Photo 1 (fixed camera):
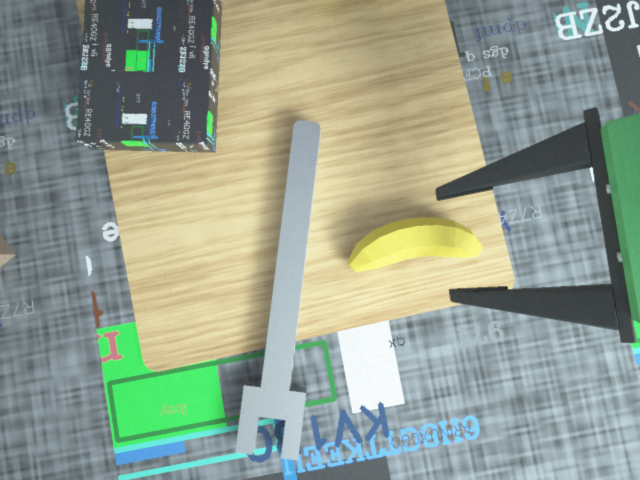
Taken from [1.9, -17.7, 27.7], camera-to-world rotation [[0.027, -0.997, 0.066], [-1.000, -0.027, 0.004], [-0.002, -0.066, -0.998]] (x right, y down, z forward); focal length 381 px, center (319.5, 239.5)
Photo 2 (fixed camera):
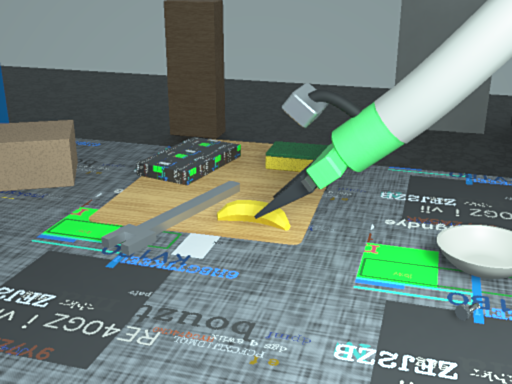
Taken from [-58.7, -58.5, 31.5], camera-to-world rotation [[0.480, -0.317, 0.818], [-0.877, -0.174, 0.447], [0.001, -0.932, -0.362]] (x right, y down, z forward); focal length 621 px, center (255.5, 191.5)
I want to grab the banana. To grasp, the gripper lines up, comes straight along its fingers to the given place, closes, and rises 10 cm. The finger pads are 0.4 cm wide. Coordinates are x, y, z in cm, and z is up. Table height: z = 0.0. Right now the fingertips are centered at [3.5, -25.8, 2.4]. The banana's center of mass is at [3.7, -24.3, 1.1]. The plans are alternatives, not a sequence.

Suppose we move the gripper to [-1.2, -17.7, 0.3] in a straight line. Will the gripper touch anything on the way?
Yes.

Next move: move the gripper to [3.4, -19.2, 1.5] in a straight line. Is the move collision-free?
Yes.

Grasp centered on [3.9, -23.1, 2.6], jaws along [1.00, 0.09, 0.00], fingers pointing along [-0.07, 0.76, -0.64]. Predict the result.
The fingers miss it, and close on air.

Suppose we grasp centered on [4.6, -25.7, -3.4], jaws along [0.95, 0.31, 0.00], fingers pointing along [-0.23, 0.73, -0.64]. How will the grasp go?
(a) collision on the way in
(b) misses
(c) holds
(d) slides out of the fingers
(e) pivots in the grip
a

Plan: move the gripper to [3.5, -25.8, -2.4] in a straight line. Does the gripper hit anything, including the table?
Yes
